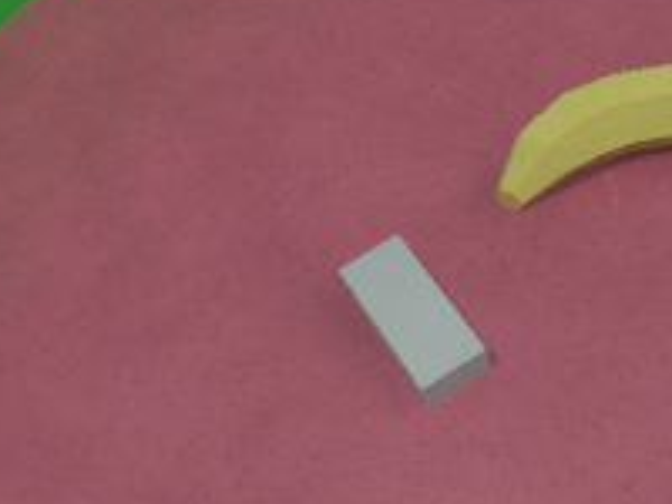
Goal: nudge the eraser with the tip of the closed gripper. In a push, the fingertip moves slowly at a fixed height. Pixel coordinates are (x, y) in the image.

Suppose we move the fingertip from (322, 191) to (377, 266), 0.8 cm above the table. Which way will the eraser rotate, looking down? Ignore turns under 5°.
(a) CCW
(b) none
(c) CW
b
